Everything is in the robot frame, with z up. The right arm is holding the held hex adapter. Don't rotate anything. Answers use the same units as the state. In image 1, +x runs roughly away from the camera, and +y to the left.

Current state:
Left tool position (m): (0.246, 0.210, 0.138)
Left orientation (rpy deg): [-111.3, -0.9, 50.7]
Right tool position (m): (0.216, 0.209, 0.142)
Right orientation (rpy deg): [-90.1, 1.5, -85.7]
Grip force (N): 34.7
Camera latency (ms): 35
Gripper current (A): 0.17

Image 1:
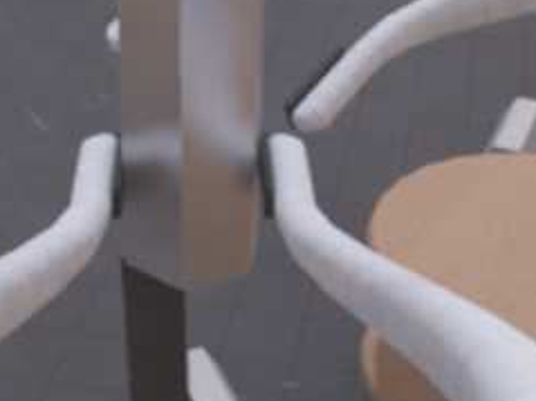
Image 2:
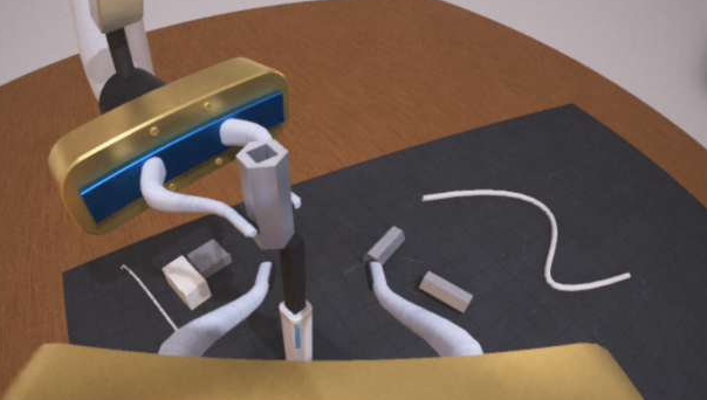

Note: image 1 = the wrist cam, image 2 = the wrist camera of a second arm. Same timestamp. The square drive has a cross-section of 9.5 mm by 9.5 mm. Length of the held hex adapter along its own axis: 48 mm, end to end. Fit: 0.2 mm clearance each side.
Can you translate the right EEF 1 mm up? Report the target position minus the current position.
(0.000, 0.000, 0.001)
